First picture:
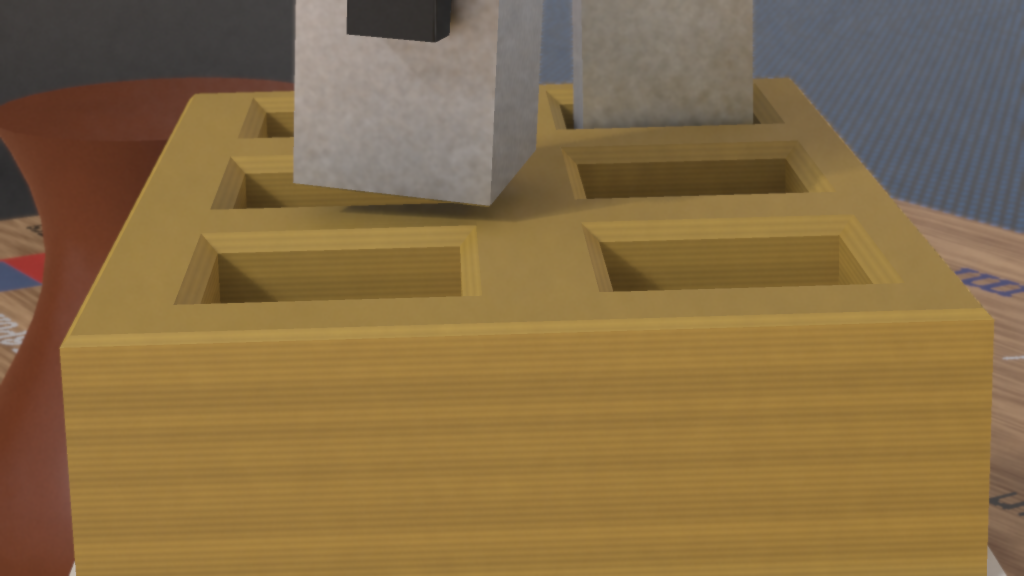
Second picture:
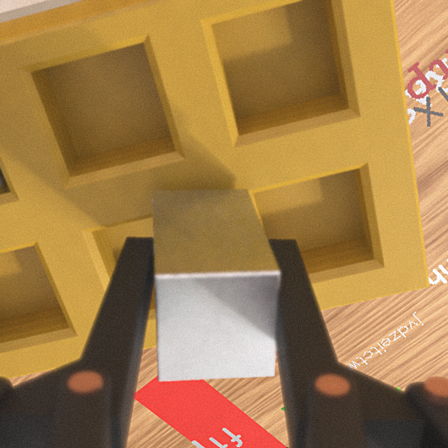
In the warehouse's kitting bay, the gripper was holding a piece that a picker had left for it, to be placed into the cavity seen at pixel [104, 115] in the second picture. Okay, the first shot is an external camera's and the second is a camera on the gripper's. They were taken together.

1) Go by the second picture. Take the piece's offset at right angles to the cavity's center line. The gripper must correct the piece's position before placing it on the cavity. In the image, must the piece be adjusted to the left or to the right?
To the left
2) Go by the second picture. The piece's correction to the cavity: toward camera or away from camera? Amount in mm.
Toward camera, 23.7 mm.
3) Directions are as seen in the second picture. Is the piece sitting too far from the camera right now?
Yes
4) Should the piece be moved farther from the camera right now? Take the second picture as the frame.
No
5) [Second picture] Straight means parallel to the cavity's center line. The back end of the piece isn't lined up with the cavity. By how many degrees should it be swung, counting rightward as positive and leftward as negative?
-3°
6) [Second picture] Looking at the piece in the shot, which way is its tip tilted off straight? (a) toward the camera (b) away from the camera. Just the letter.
b
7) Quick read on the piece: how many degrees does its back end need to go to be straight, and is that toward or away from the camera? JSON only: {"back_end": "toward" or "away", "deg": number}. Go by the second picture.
{"back_end": "away", "deg": 5}
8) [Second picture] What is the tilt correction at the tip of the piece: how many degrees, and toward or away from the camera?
5° toward the camera
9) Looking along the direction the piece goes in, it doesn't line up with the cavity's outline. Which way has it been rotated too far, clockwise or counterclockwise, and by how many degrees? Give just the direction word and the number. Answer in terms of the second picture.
clockwise 15
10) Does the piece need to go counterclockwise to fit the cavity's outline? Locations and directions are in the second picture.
Yes
